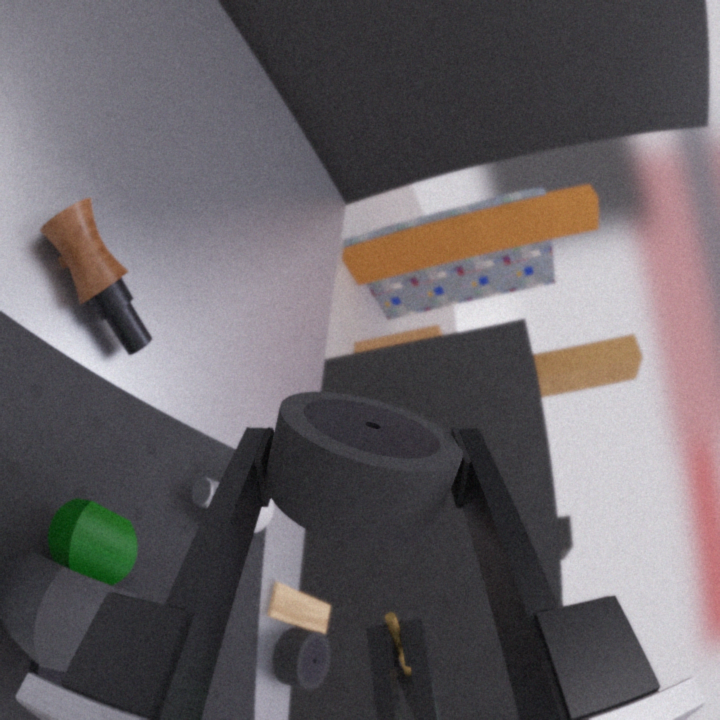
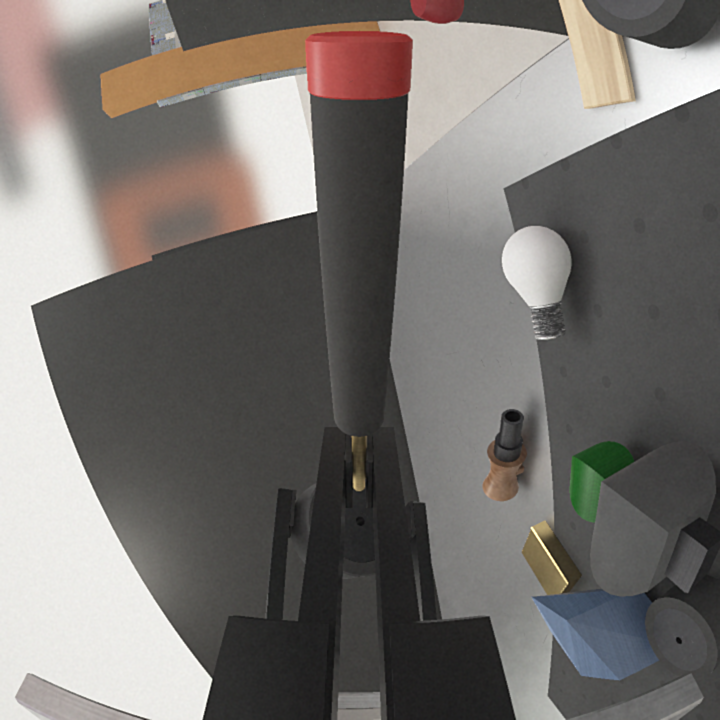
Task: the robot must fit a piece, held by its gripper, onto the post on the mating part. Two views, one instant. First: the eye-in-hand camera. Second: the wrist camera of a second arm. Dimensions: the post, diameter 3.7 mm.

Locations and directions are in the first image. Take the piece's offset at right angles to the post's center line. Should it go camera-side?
Yes.
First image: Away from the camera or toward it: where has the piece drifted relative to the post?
Away from it
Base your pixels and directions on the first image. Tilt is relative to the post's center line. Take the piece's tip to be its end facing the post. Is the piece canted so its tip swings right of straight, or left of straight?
Left
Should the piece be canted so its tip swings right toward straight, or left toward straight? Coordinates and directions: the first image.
Right
